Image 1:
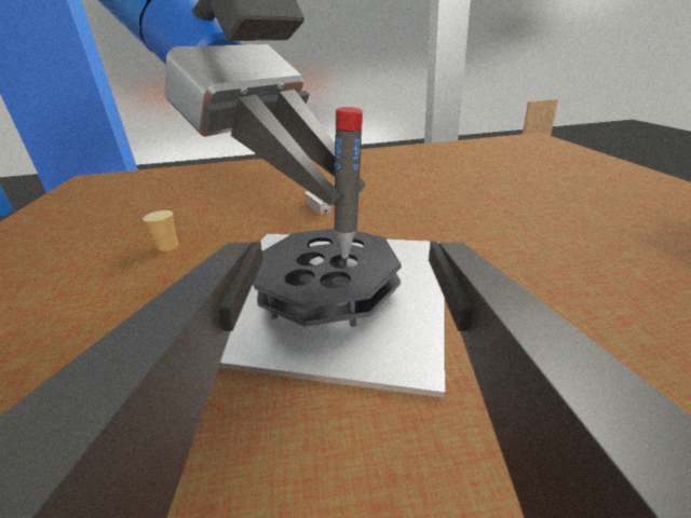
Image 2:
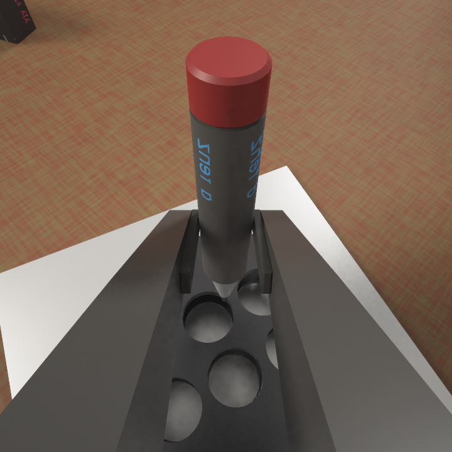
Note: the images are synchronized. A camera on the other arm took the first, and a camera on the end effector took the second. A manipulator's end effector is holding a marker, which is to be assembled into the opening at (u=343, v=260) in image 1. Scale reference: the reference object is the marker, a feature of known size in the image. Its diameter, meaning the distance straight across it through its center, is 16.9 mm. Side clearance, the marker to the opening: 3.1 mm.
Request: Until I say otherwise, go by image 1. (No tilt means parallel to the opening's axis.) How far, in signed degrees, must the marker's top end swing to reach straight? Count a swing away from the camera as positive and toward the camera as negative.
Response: +3°
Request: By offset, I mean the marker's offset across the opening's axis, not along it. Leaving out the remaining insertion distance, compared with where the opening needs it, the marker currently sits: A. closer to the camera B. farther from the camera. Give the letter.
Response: A
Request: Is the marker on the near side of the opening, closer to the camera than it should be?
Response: Yes
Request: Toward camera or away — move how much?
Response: 10.1 mm away from the camera.
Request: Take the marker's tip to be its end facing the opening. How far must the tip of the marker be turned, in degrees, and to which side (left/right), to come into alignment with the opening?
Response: 5 degrees, right
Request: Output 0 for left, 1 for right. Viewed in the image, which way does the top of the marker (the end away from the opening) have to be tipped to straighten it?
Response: 0
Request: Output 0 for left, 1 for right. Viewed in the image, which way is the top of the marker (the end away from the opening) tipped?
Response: 1
